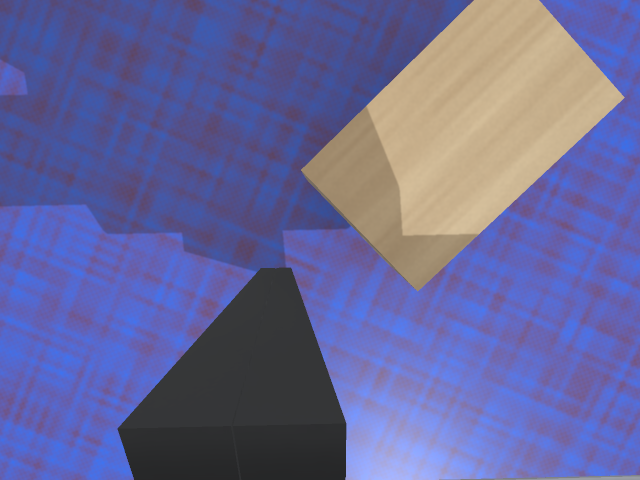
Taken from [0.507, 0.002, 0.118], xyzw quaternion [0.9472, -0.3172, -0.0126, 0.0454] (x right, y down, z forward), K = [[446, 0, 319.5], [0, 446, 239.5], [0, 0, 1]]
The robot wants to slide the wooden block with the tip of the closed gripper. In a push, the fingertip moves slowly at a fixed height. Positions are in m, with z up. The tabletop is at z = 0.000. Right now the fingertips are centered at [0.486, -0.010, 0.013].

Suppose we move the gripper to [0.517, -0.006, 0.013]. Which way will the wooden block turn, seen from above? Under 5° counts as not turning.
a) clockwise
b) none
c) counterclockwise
b

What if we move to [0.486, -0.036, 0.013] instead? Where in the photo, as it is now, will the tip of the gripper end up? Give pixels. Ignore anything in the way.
[344, 376]

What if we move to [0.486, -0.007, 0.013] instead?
[270, 281]

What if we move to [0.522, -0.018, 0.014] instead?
[422, 227]
